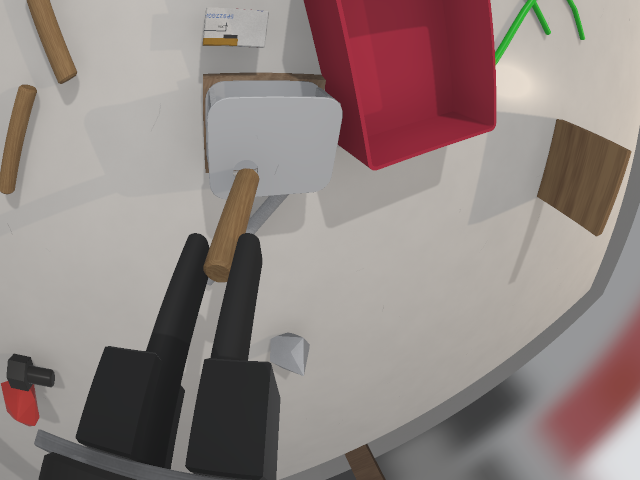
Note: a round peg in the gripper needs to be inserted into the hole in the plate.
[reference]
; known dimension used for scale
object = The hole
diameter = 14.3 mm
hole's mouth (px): [245, 171]
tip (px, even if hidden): [248, 177]
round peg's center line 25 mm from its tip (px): [239, 203]
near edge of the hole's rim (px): [242, 160]
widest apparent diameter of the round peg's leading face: 18 px
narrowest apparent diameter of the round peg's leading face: 16 px
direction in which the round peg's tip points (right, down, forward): [0.00, -0.67, 0.74]
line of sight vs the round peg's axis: 33.1°
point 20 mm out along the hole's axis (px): [251, 190]
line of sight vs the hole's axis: 30.2°
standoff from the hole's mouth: 1.8 mm

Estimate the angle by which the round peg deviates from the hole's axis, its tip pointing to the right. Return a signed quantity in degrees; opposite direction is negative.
18.5

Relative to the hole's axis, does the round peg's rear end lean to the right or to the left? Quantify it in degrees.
18.5° left

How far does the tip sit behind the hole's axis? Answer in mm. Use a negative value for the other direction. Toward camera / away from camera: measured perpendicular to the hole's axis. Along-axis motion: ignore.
3.1

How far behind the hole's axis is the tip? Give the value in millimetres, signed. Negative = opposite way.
3.1

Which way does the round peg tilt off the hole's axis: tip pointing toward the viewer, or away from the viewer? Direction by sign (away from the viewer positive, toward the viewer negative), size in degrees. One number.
3.4

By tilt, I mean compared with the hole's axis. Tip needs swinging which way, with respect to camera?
Toward the camera.
